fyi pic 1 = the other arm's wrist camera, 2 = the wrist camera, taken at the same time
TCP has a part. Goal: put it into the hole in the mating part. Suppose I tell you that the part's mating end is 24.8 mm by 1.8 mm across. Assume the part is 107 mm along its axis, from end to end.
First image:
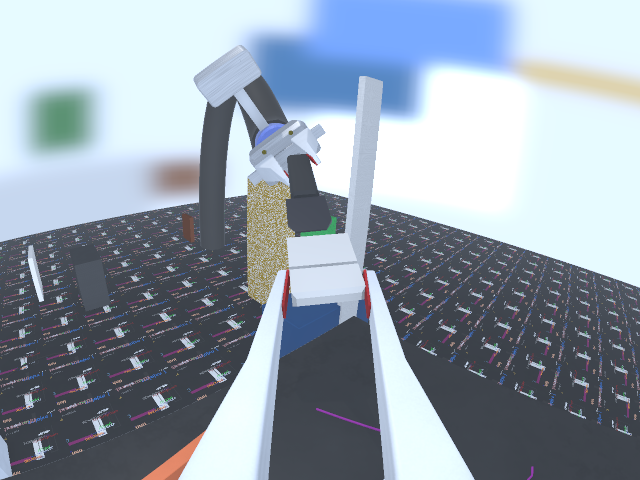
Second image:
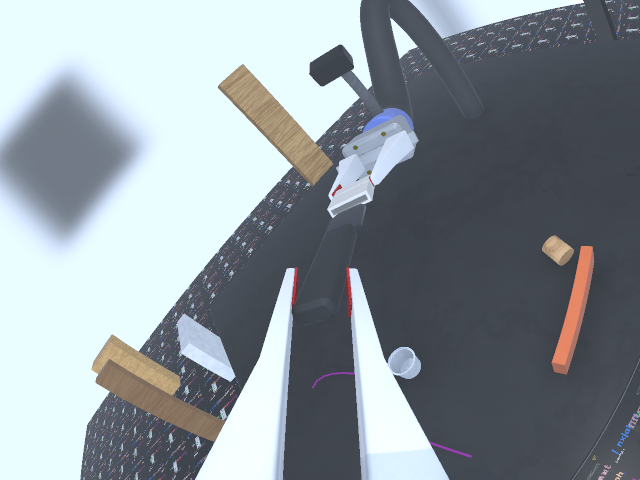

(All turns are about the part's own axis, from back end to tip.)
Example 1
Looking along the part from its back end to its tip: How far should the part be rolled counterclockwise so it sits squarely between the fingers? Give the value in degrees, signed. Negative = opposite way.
-30
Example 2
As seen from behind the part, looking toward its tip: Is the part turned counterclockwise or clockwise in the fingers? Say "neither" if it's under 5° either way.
Counterclockwise
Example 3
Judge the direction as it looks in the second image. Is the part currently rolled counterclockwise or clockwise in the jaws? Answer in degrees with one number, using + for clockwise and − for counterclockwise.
-30
